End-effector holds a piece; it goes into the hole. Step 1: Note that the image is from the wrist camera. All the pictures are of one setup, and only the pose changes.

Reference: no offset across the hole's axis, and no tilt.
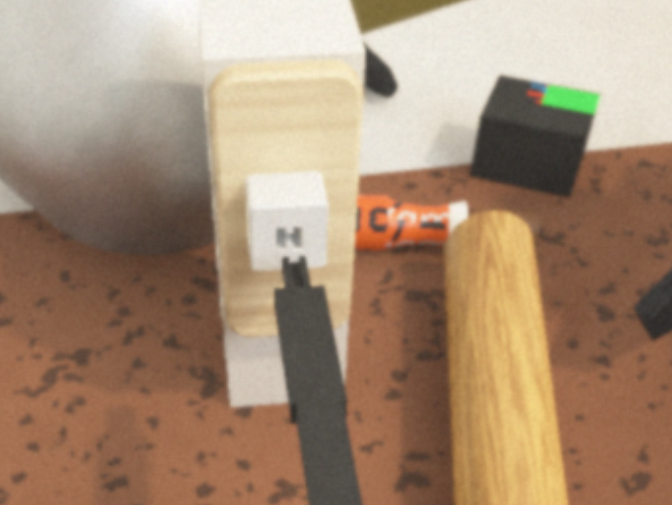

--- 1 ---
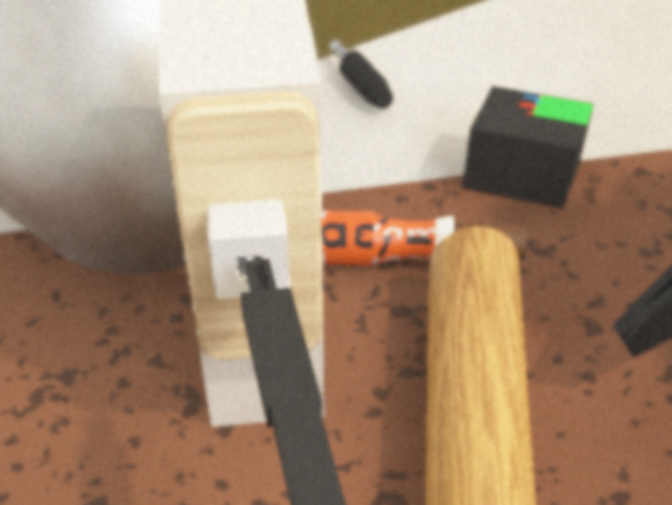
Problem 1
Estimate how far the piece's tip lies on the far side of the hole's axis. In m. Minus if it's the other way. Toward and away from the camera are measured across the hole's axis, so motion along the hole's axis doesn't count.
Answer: -0.0041
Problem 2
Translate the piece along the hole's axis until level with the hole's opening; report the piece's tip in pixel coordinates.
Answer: [255, 247]
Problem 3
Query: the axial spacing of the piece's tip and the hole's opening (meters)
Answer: 0.0058 m

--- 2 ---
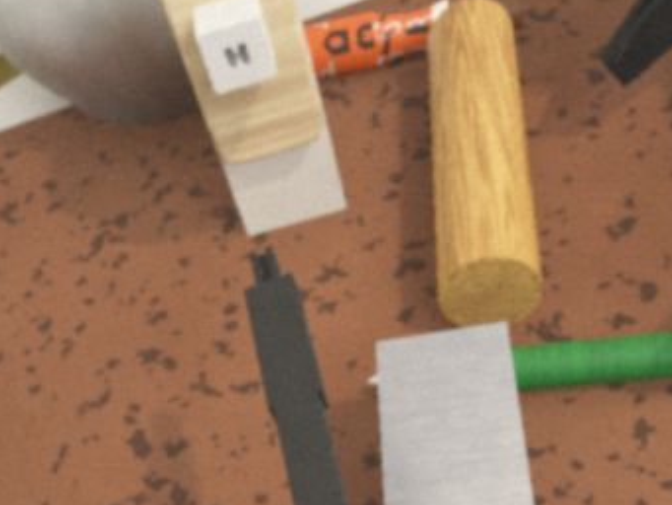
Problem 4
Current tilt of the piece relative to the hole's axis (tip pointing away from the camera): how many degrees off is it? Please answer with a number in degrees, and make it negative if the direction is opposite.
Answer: 2
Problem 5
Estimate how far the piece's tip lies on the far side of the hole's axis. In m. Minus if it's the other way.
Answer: 0.0005
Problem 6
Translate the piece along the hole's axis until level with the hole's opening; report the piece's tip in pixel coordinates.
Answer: [232, 60]
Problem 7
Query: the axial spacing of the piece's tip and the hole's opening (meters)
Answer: 0.0597 m

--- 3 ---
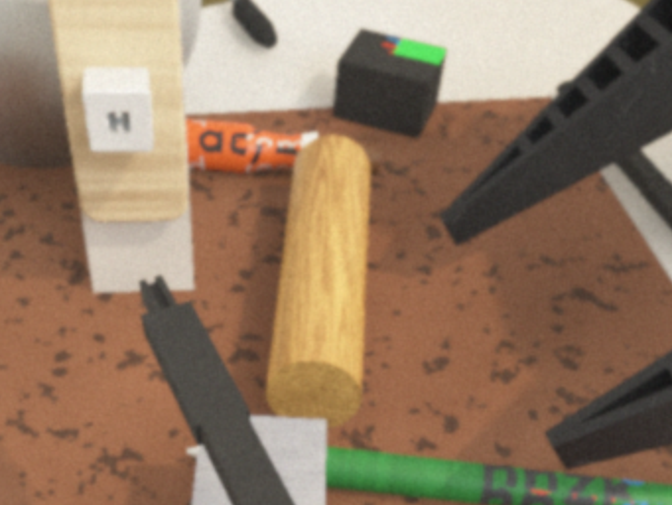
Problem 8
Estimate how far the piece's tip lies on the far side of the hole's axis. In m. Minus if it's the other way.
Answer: -0.0068
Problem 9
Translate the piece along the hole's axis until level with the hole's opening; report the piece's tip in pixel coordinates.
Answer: [145, 93]
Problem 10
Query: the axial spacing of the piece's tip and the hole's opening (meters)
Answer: 0.0629 m

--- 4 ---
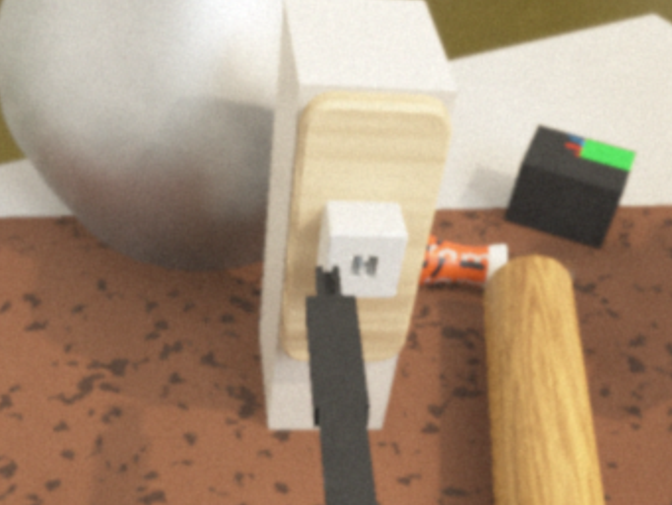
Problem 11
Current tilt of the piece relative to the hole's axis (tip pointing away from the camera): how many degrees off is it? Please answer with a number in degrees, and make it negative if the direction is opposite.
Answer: 1
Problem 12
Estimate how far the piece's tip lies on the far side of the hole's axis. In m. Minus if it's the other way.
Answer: -0.0019
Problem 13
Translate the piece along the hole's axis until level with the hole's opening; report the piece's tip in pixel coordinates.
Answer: [325, 266]
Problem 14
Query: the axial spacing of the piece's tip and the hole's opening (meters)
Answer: 0.0023 m

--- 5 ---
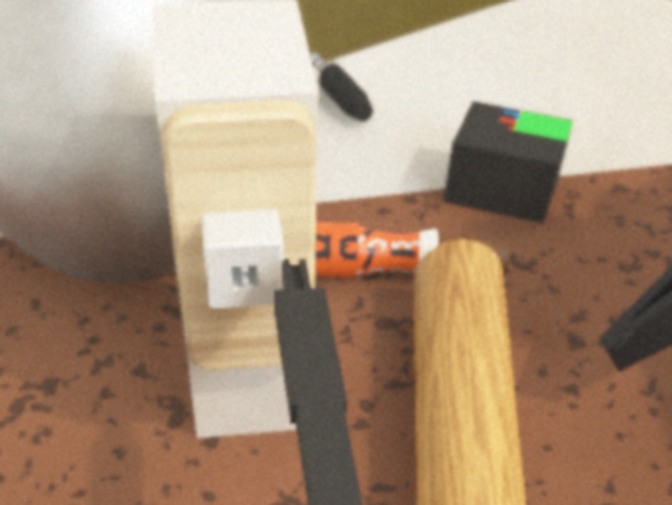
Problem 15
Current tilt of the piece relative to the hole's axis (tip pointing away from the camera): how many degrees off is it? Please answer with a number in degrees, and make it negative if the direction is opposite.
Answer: 0
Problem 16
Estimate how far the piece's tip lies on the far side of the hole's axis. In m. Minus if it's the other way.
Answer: -0.0026
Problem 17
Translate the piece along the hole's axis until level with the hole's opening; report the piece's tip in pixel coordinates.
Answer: [291, 258]
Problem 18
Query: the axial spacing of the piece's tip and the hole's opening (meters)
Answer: 0.0027 m
